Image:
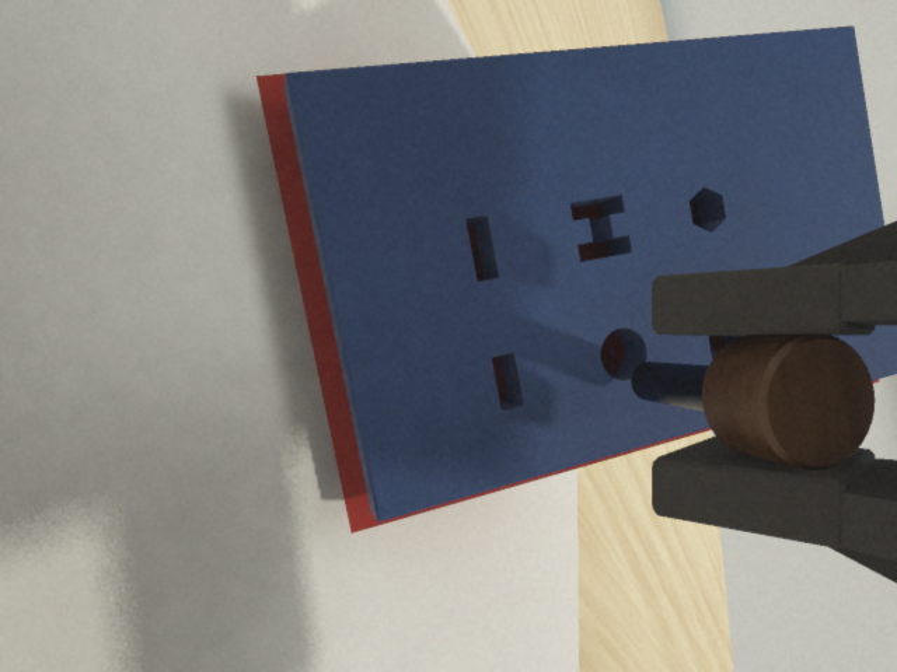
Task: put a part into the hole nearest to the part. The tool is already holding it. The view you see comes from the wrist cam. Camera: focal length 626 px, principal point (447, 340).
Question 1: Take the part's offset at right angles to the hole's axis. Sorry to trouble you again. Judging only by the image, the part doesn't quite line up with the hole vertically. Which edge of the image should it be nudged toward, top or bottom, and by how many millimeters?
Top, 3.3 mm
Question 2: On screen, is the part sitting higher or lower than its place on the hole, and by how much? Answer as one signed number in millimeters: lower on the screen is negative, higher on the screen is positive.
-3.3 mm
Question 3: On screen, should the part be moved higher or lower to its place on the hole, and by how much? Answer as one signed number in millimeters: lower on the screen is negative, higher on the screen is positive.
+3.3 mm
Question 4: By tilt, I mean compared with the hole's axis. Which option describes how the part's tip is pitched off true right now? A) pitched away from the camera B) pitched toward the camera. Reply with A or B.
A
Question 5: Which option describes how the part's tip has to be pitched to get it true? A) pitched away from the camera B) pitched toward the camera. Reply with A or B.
B
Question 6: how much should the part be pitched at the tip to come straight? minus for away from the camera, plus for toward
+4°
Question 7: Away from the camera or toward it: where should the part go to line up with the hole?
Toward it
